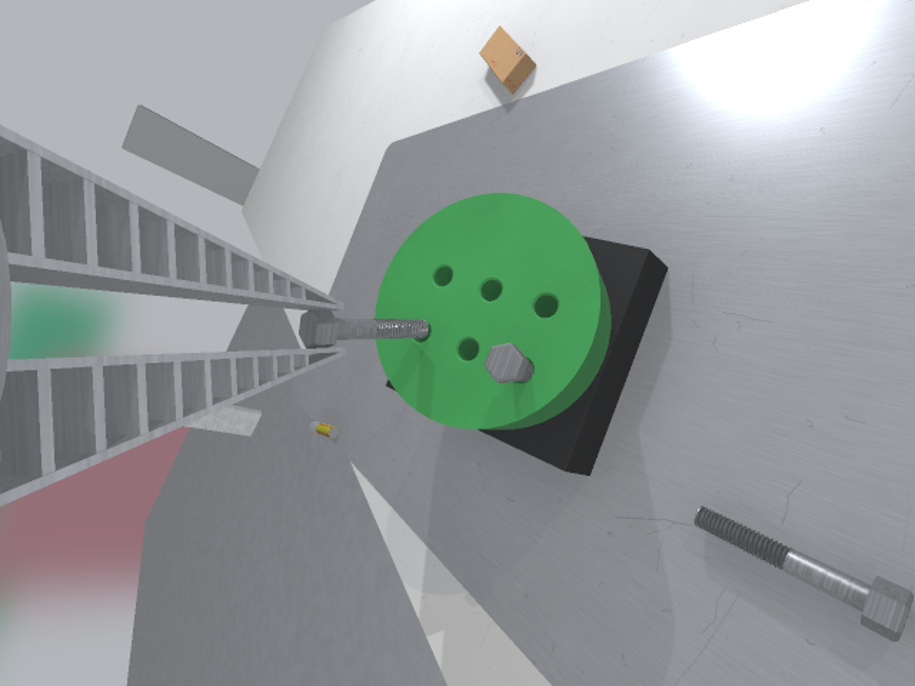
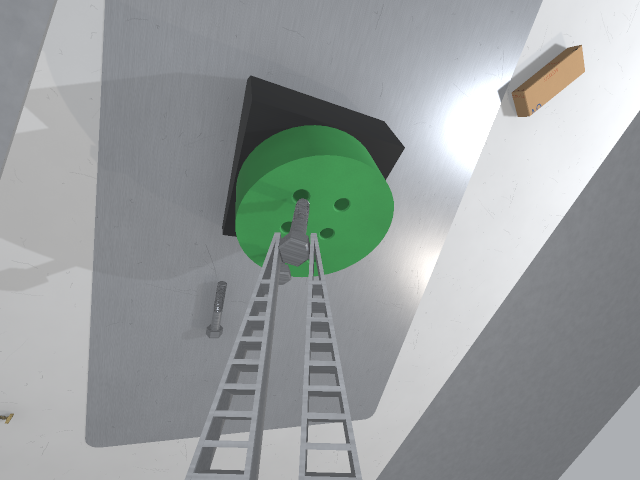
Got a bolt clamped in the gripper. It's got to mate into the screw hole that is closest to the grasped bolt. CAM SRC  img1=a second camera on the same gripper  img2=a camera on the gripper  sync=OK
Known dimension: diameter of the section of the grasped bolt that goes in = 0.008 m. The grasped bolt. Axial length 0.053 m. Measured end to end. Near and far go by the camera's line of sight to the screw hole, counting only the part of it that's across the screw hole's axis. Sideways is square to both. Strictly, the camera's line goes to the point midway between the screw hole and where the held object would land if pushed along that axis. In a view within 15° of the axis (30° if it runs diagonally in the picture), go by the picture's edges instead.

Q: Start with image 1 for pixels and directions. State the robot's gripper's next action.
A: Swing the bolt's tail end 17° toward the top of the picture and 11° nearer to the camera, pivoting on its tip. Move the bolt 1.7 mm toward the bottom of the picture and 2.6 mm further from the camera. Then guide it straight in.
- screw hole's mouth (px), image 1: (420,331)
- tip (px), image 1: (422,328)
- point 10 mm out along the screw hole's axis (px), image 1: (408,327)
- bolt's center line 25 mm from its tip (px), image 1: (376,328)
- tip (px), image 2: (302,204)
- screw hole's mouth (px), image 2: (300,197)
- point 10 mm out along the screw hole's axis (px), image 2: (303,207)
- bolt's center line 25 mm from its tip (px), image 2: (299,223)
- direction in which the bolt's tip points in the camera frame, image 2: [0.02, -0.49, 0.87]
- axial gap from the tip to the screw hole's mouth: 3.4 mm
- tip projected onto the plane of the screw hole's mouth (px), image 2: (302,201)
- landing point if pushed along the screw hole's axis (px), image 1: (426,330)
